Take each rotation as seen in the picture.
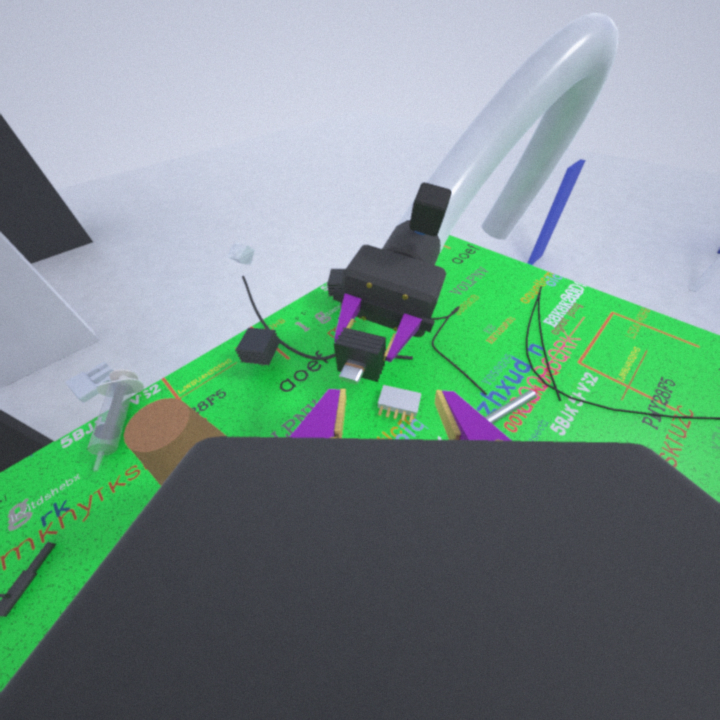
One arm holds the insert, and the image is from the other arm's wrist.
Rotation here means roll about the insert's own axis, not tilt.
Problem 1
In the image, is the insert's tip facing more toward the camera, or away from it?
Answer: Toward
